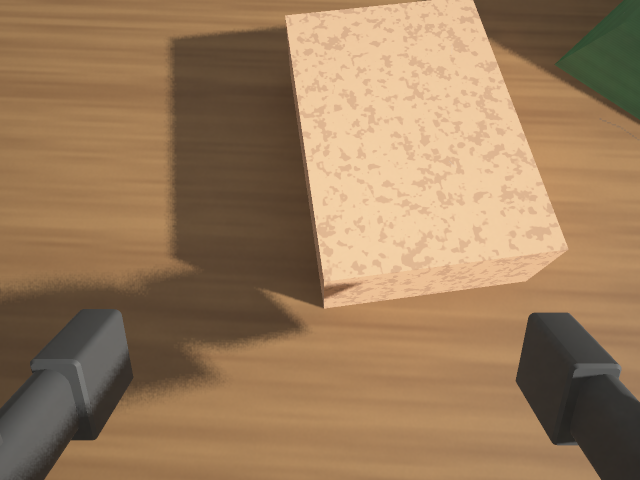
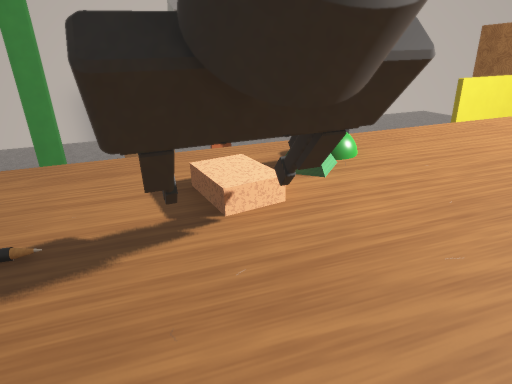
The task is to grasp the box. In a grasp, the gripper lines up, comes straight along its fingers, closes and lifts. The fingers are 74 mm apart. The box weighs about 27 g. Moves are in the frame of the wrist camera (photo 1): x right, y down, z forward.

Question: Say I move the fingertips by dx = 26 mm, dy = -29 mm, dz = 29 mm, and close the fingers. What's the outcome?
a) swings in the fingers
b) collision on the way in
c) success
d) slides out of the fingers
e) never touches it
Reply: c
